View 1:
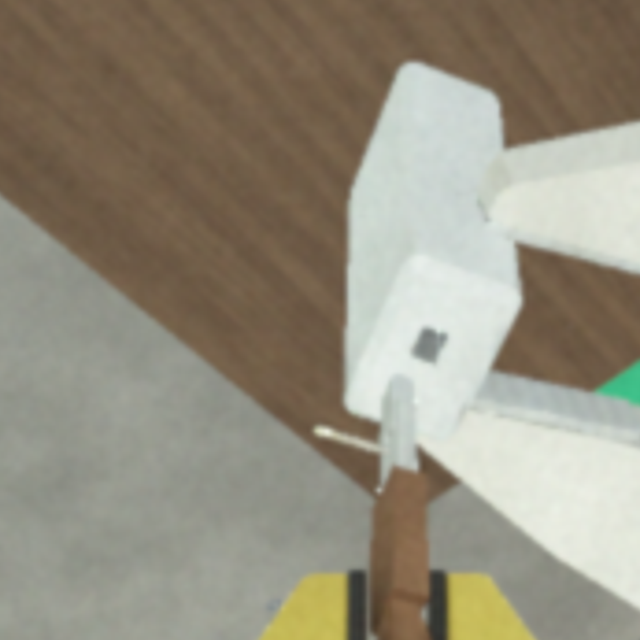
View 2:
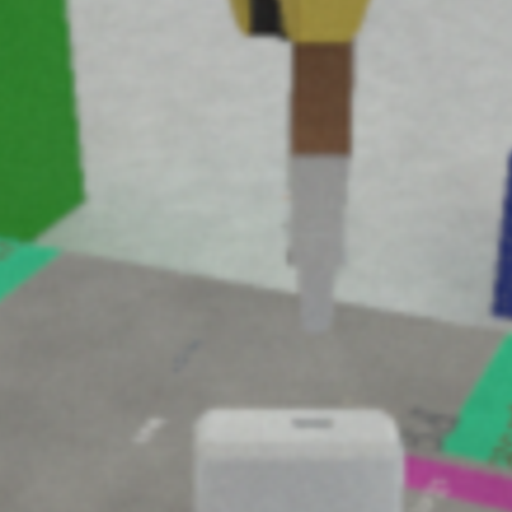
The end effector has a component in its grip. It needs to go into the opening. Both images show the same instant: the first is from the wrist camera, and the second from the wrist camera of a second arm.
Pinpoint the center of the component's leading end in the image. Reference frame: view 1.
(397, 381)

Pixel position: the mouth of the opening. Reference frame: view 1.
(429, 345)

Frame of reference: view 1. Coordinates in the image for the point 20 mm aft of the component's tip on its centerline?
(398, 512)

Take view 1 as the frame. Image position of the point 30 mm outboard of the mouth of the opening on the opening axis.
(436, 537)

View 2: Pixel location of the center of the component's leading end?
(314, 331)

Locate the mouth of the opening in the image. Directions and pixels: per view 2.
(312, 422)

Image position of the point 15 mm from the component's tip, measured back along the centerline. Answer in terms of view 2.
(319, 178)

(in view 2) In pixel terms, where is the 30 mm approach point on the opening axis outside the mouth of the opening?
(320, 111)

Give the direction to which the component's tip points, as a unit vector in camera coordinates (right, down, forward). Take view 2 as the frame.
[0.00, 0.91, 0.41]

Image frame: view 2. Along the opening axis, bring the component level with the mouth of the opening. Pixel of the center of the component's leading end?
(312, 411)

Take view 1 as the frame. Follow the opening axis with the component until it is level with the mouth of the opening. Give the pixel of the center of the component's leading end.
(397, 332)

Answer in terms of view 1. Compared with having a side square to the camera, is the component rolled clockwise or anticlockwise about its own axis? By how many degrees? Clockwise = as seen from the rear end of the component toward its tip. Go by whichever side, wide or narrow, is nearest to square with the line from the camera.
Can't tell exactly from this view: probably between 38 degrees clockwise and 7 degrees clockwise. A closer look or another angle would help.

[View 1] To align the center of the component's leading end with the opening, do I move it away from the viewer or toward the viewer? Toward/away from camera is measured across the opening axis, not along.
Away

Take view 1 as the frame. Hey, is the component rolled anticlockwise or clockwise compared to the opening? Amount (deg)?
Hard to tell from this view: somewhere between 19 degrees clockwise and 11 degrees anticlockwise. A closer look or another angle would help.

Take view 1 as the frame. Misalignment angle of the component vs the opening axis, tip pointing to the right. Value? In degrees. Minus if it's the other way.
0

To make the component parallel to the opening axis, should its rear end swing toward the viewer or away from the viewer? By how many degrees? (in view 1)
0 degrees
